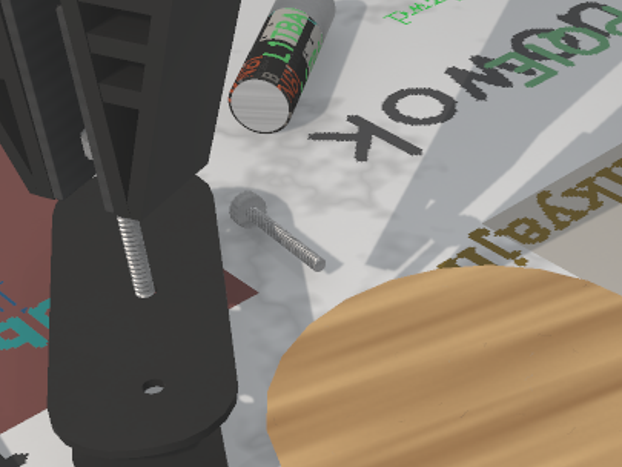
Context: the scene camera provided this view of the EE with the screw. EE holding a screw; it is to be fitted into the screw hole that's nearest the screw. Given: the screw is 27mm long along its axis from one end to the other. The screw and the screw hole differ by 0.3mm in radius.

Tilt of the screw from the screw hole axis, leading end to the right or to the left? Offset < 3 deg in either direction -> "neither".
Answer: neither
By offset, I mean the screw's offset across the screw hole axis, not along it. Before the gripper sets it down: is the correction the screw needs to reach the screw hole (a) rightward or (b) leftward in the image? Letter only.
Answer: b
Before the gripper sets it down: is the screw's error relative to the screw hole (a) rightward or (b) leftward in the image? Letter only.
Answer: a
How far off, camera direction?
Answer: 2.0 mm too close to the camera.
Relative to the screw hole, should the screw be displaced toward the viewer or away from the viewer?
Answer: Away from the viewer
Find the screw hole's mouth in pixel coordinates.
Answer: (153, 386)
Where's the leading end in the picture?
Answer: (145, 292)
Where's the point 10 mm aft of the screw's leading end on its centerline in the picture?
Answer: (132, 236)
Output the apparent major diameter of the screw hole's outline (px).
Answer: 23 px
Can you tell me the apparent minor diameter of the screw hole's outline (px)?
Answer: 14 px
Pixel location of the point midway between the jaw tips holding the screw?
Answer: (120, 178)
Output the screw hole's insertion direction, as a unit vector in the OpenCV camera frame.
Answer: [0.00, 0.74, 0.67]
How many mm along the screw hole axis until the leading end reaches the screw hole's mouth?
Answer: 19.4 mm
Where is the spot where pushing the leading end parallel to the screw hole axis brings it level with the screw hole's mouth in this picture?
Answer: (167, 391)
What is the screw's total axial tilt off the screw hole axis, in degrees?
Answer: 1 deg
